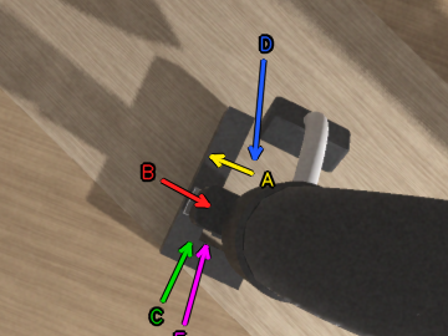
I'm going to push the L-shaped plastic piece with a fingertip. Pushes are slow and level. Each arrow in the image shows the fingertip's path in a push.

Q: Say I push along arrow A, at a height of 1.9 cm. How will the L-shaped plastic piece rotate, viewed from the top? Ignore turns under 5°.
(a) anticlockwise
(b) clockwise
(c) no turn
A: a
